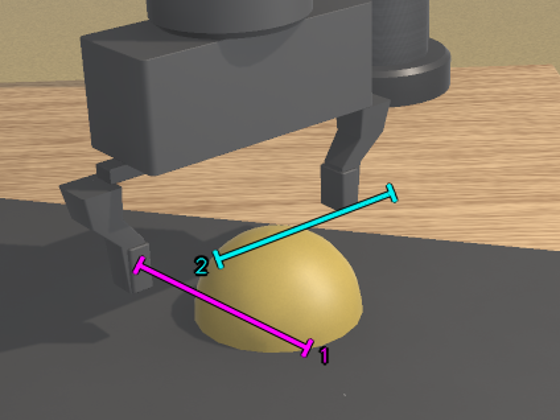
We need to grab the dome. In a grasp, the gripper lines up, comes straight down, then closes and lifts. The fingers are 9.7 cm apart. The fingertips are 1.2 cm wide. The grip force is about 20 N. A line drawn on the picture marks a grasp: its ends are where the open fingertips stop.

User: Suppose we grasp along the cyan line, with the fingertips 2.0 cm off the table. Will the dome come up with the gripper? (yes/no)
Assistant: no
